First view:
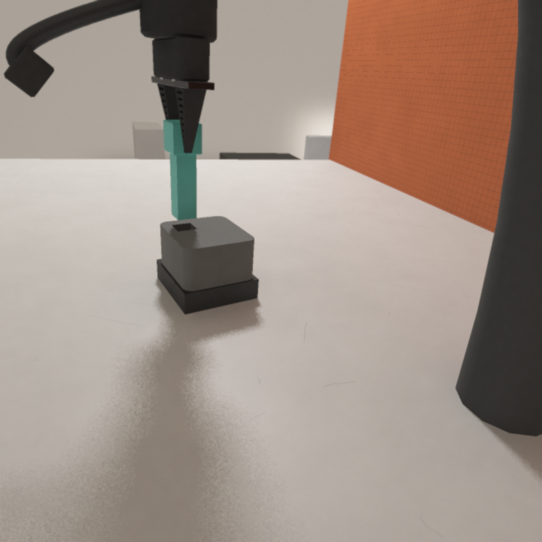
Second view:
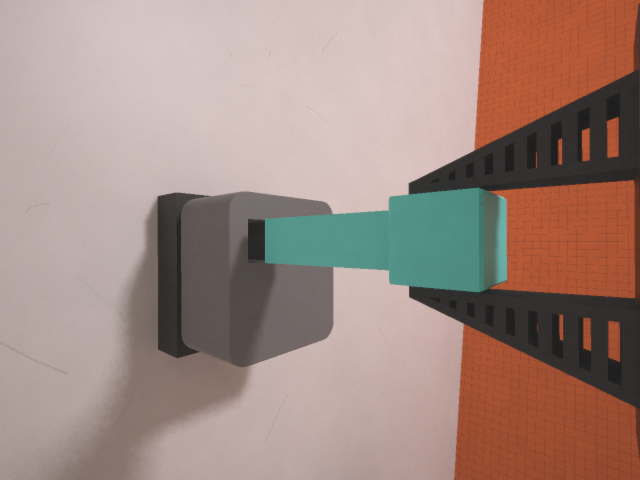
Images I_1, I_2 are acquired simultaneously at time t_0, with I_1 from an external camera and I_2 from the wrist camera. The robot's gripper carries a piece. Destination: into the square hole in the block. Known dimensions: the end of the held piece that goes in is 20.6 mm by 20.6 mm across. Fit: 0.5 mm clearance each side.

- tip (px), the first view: (184, 216)
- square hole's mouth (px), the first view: (184, 227)
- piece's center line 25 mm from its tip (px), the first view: (183, 193)
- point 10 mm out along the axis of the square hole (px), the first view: (184, 218)
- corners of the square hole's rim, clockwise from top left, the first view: (171, 225), (190, 222), (197, 229), (178, 231)
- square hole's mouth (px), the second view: (265, 241)
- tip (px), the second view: (281, 240)
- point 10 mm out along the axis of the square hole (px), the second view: (278, 240)
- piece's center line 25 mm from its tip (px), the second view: (320, 240)
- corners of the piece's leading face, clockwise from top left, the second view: (265, 218), (296, 220), (296, 260), (265, 263)
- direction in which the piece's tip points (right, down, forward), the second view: [-0.76, 0.00, 0.65]
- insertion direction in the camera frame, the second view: [-0.76, 0.01, 0.65]
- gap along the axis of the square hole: 12.1 mm
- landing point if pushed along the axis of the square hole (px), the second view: (265, 240)
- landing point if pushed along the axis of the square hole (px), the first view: (184, 227)
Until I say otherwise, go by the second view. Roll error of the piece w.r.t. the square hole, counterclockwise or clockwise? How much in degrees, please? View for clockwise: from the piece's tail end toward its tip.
0°
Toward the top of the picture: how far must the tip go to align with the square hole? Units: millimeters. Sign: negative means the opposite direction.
0.0
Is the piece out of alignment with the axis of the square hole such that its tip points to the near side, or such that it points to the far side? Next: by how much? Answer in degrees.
0°
